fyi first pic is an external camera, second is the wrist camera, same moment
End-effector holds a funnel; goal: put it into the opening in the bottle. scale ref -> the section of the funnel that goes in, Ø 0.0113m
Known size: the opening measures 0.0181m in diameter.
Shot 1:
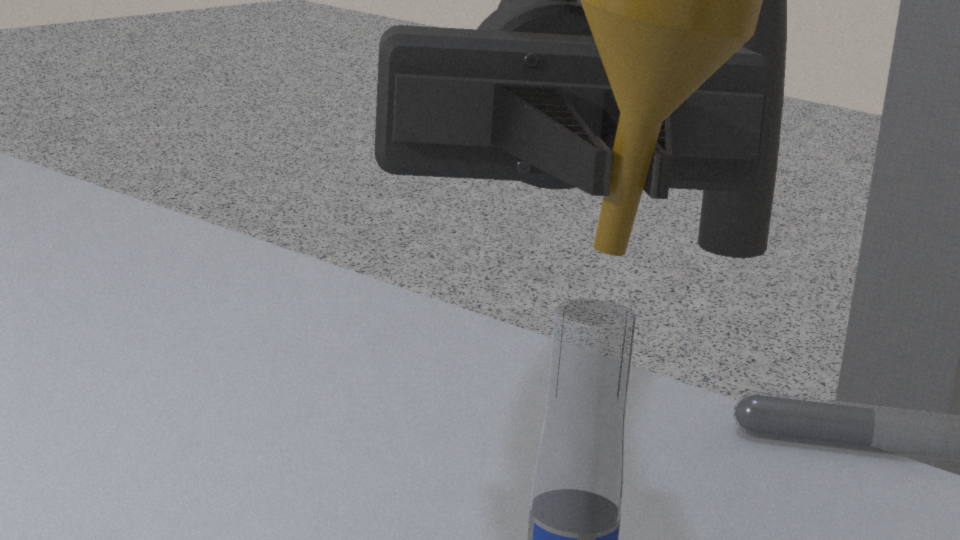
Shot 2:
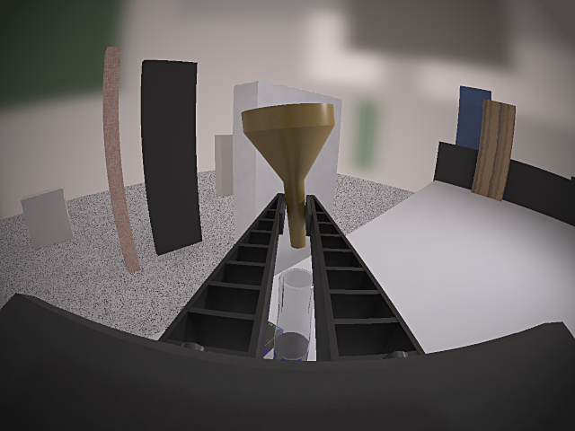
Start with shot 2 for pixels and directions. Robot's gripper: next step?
Swing the funnel's top 7° right, pivoting on its lower end. Move the funnel 5 mm closer to the camera. Then guide it straight in.
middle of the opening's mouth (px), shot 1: x=595, y=312
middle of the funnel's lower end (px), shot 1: x=609, y=250
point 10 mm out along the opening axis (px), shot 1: x=598, y=279
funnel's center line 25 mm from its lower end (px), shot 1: x=630, y=163
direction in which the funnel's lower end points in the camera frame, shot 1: [-0.20, 0.93, 0.31]
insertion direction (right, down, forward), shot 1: [-0.07, 0.94, 0.32]
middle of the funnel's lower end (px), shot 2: x=298, y=244
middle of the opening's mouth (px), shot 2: x=298, y=278
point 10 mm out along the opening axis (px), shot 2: x=299, y=264
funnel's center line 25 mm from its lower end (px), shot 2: x=295, y=203
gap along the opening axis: 20 mm
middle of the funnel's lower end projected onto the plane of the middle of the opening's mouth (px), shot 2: x=296, y=273
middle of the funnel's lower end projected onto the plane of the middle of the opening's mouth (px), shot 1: x=602, y=318
